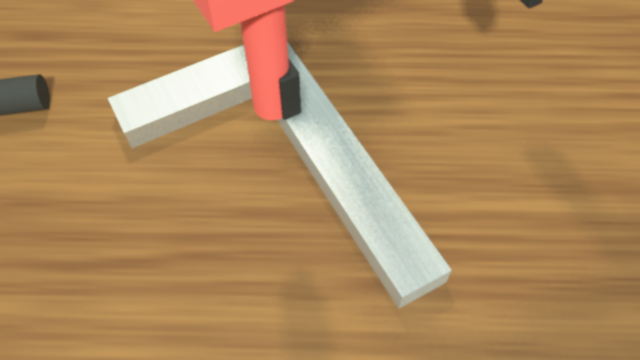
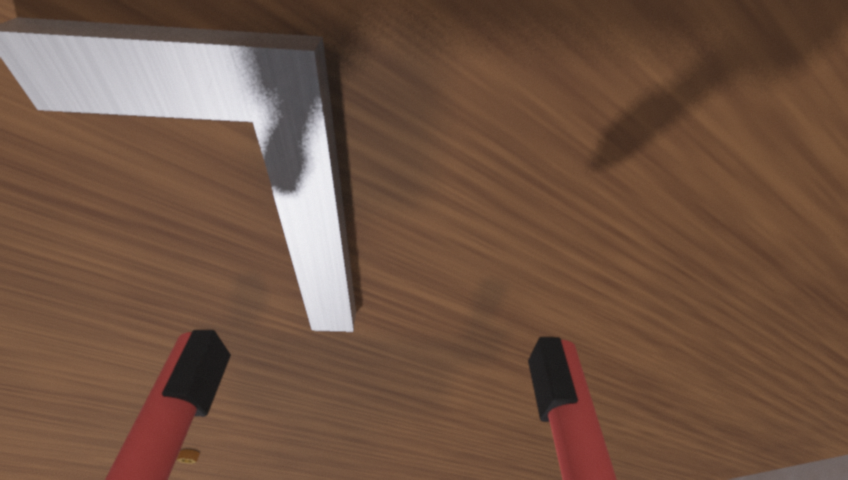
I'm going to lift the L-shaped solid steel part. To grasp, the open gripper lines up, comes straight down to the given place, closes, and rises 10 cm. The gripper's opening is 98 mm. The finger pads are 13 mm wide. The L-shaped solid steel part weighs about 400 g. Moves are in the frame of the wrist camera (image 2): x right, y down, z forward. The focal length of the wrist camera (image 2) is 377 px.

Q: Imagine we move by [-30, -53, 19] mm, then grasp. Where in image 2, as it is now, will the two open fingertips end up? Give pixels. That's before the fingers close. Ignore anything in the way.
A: [169, 183] and [437, 191]

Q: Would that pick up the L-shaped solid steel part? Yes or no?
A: Yes

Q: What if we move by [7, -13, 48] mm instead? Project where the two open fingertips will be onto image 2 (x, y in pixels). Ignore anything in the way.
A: [297, 282] and [516, 288]

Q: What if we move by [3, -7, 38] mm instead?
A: [279, 300] and [513, 306]

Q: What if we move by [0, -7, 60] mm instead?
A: [291, 294] and [496, 299]

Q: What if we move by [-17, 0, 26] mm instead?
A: [216, 324] and [470, 329]

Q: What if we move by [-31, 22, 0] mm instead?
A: [127, 413] and [437, 418]

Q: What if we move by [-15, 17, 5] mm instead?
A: [185, 390] and [482, 395]

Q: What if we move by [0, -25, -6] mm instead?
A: [214, 263] and [538, 271]
